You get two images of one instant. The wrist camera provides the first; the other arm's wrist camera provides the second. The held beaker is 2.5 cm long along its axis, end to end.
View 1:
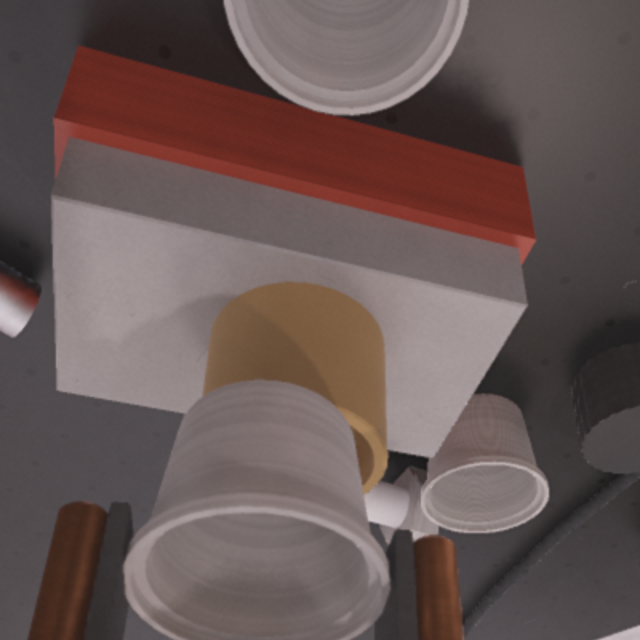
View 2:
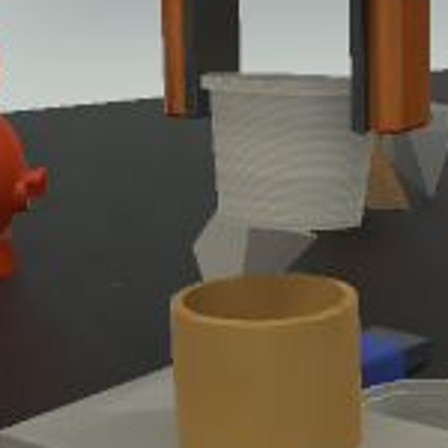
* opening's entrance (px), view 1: x=291, y=462
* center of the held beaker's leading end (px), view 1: x=267, y=447
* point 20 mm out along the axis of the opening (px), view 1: x=286, y=566
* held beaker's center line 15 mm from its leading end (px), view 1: x=261, y=528
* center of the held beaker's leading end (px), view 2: x=290, y=219
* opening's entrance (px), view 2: x=263, y=296
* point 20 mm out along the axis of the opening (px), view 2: x=259, y=181
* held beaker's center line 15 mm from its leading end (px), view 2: x=293, y=135
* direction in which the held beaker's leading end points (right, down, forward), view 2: [-0.04, 0.99, 0.11]
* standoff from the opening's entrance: 9 mm
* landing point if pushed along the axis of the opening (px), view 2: x=292, y=271
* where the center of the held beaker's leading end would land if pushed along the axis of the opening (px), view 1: x=270, y=396

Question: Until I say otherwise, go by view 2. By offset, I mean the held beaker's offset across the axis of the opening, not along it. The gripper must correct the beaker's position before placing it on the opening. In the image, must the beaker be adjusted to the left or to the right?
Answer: To the left

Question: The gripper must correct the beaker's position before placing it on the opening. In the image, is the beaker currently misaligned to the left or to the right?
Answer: To the right

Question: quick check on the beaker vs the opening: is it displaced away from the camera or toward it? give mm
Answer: away from the camera, 16 mm

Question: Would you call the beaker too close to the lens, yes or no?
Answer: No

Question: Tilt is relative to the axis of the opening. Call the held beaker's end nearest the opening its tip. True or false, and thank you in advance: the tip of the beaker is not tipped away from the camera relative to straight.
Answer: True

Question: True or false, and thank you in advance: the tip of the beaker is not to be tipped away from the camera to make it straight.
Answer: False

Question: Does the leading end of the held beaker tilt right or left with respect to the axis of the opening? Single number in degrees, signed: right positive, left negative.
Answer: -4

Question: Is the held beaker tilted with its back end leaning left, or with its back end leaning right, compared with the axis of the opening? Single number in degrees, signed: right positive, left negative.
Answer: 4

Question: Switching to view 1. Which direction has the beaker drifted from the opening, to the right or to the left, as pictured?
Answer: It has drifted to the left.

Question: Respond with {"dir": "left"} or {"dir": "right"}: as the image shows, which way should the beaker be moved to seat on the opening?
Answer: {"dir": "right"}
